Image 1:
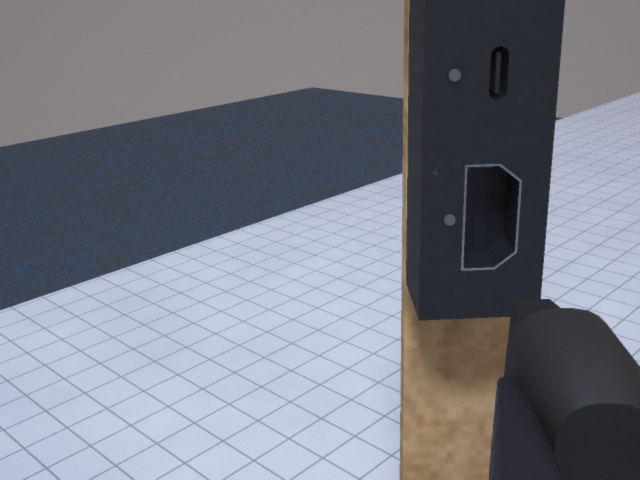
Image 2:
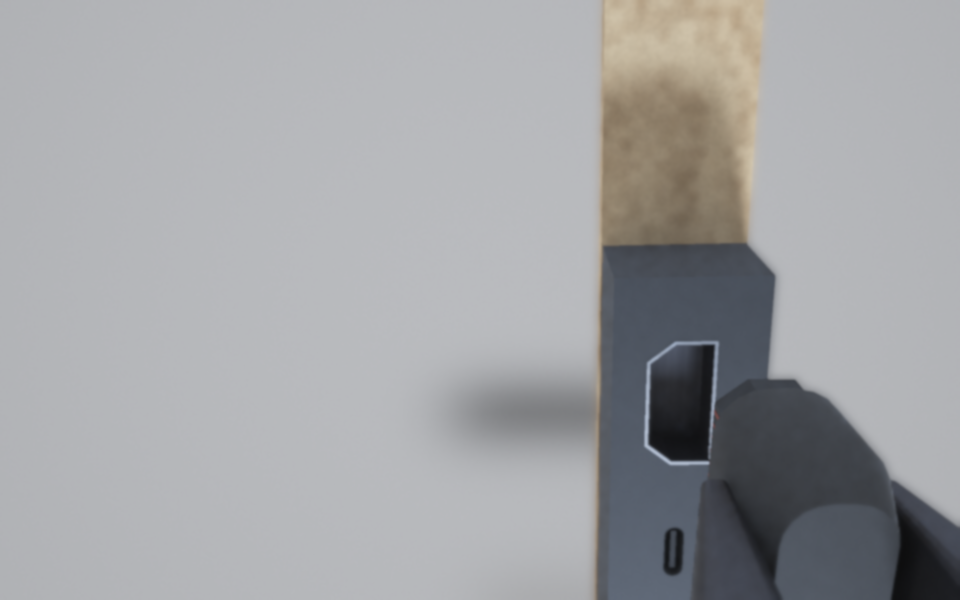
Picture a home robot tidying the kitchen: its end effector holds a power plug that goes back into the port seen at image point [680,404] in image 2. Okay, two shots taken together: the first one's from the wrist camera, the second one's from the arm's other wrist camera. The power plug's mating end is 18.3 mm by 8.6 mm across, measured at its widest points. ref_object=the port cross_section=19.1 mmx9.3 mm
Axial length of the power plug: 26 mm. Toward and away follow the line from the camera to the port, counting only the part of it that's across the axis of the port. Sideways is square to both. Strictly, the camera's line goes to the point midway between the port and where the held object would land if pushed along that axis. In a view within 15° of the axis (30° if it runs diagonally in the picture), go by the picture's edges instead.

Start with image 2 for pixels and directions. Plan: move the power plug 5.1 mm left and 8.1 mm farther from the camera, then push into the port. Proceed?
No. Tilt the power plug's tail end 2° left, pivoting on its leading end. Then make that move, and guide it straight in.

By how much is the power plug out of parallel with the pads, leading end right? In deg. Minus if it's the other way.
-1

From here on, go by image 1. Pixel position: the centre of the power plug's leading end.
[536, 357]

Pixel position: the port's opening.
[491, 218]

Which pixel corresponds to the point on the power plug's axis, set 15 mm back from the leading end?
[568, 418]

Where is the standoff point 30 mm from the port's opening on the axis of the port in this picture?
[544, 286]

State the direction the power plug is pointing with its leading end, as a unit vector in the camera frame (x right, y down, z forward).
[0.01, -0.35, 0.94]

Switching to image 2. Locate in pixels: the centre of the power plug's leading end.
[747, 453]

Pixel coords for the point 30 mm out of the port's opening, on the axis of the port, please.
[724, 513]

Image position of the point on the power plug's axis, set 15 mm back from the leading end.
[791, 527]

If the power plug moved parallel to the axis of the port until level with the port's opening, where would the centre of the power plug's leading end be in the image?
[692, 344]

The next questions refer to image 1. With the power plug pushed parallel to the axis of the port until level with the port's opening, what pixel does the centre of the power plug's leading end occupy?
[481, 267]

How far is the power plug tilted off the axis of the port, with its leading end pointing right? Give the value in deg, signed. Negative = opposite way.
2

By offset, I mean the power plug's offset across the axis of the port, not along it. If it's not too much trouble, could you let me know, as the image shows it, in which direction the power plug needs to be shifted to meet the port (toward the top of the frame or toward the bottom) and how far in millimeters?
Toward the top of the frame, 9.5 mm

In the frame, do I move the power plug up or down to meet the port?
up
